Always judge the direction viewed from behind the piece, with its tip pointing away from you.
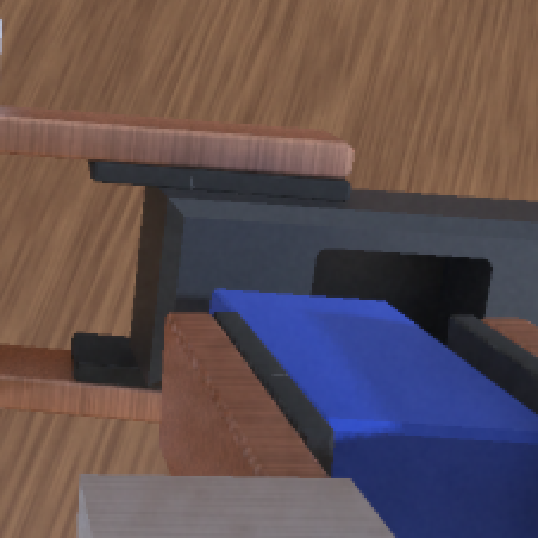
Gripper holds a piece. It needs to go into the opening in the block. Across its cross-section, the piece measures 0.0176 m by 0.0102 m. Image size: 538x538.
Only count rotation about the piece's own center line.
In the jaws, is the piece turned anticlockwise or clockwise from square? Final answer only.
clockwise
